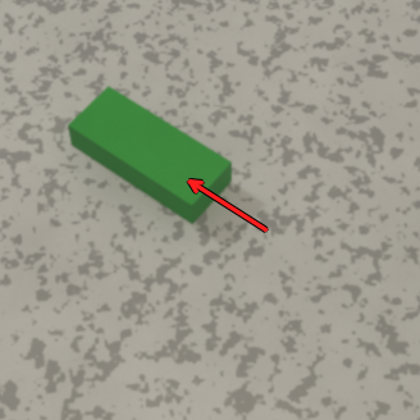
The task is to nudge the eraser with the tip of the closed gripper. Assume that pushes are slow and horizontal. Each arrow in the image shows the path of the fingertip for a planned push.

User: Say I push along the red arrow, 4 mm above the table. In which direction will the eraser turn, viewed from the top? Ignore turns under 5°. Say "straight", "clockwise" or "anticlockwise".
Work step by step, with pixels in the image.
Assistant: The push goes from (265, 229) to (190, 181).
In the image, it goes mostly left.
The center of mass is at (149, 153).
The push's line passes through the center of mass.
Pushing left, through the center of mass, slides it with almost no turn.
Answer: straight
